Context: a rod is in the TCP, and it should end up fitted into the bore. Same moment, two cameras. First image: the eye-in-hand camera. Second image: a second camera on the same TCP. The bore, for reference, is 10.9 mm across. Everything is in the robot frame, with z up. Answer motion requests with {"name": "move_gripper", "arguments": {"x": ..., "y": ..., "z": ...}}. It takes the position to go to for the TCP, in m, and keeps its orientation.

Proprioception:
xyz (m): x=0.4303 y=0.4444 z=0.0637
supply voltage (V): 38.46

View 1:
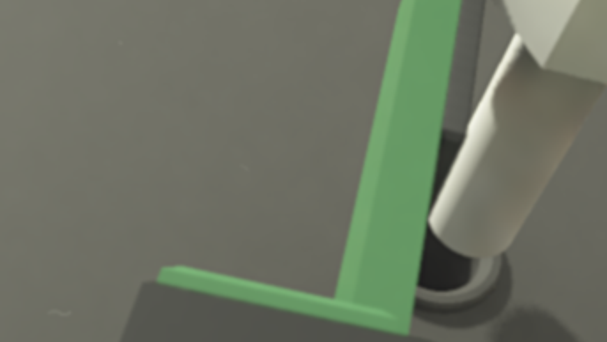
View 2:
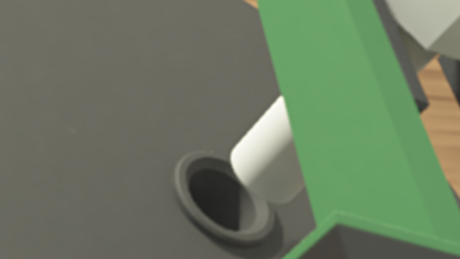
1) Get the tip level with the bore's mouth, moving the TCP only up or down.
{"name": "move_gripper", "arguments": {"x": 0.4303, "y": 0.4444, "z": 0.0578}}
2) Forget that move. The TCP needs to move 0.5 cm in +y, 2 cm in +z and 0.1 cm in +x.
{"name": "move_gripper", "arguments": {"x": 0.4313, "y": 0.4494, "z": 0.0837}}
